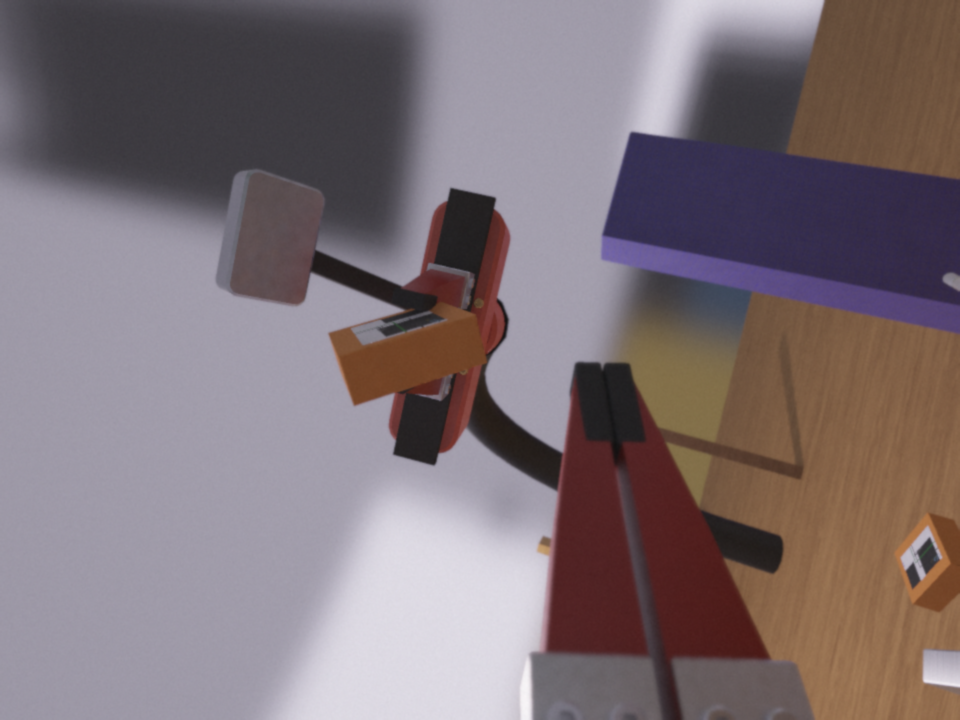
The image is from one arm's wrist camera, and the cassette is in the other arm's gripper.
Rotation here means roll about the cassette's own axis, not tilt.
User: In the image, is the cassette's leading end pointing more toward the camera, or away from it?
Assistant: toward
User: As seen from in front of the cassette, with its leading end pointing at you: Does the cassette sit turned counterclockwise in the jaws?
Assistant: yes
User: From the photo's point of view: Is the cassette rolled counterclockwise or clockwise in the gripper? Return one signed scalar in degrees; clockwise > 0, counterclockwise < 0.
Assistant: -27
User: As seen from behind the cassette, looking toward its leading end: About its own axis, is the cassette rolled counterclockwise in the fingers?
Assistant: no
